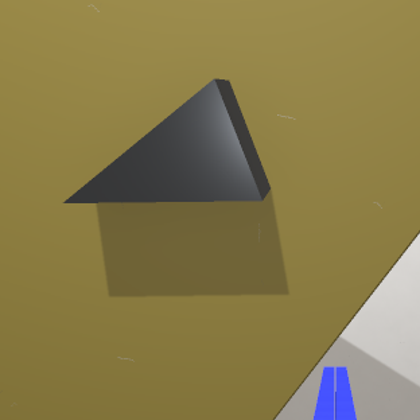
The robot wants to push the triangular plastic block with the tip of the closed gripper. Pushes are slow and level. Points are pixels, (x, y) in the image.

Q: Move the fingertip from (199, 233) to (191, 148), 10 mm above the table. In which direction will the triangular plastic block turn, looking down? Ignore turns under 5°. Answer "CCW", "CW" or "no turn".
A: no turn
